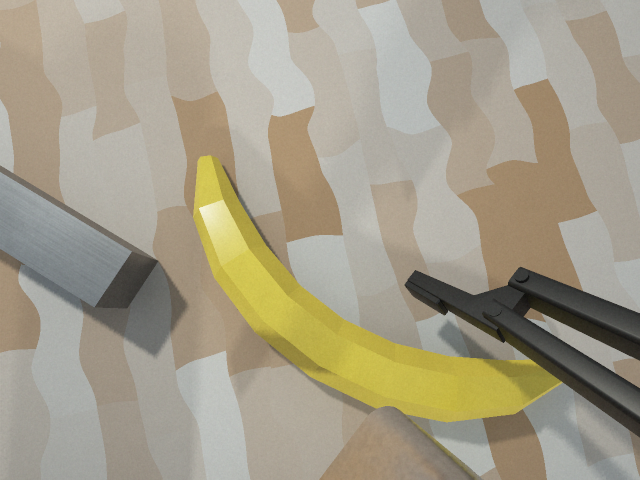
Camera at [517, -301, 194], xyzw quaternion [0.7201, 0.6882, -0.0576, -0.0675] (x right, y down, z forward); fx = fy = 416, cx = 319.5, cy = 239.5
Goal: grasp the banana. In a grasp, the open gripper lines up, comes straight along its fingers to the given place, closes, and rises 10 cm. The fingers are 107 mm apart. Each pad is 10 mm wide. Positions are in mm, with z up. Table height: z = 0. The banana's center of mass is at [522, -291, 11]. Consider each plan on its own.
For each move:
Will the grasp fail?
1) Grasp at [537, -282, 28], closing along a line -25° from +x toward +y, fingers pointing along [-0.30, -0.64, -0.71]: Yes.
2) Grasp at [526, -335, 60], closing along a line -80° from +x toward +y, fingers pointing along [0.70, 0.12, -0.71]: Yes.
